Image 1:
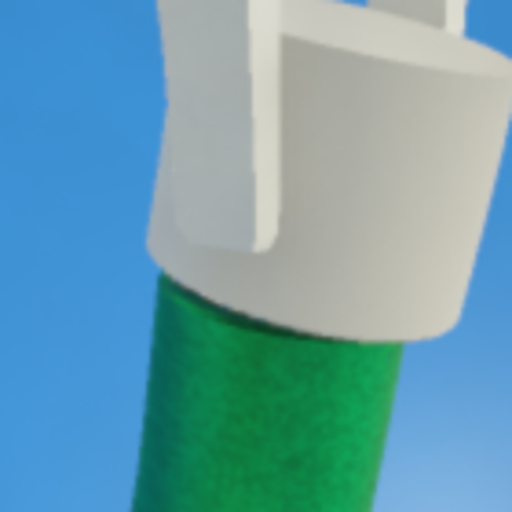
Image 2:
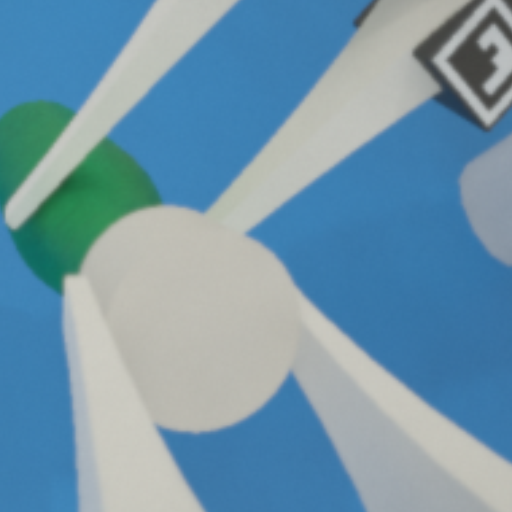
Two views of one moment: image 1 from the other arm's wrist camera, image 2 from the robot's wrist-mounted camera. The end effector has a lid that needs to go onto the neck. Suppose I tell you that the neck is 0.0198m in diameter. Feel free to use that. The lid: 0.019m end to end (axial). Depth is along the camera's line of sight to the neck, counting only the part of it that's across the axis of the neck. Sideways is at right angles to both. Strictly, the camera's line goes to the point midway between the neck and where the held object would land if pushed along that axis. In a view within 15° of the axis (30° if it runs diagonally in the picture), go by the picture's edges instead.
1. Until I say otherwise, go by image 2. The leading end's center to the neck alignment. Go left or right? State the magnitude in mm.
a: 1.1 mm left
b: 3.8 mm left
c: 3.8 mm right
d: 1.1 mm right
a
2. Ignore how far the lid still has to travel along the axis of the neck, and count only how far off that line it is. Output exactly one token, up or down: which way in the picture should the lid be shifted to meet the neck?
down
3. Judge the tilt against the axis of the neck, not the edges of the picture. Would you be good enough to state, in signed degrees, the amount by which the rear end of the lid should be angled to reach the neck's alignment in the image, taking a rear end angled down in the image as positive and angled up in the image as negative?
+5°
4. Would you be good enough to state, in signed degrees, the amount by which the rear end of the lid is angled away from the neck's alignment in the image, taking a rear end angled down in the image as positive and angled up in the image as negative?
-5°
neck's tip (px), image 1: [284, 291]
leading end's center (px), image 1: [303, 274]
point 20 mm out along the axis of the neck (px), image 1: [313, 33]
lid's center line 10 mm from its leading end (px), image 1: [329, 147]
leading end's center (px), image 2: [163, 295]
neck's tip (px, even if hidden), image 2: [149, 305]
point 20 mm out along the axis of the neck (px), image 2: [189, 360]
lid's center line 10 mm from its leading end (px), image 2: [183, 313]
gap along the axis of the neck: 2.2 mm
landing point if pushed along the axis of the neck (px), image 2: [159, 290]
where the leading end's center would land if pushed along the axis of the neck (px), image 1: [299, 301]
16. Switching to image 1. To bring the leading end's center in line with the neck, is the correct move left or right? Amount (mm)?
left, 1.3 mm
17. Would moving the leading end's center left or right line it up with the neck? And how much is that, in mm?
left, 1.3 mm
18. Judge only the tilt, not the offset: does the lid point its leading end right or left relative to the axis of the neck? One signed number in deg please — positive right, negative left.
-4
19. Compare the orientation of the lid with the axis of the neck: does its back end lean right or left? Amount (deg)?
right, 4°
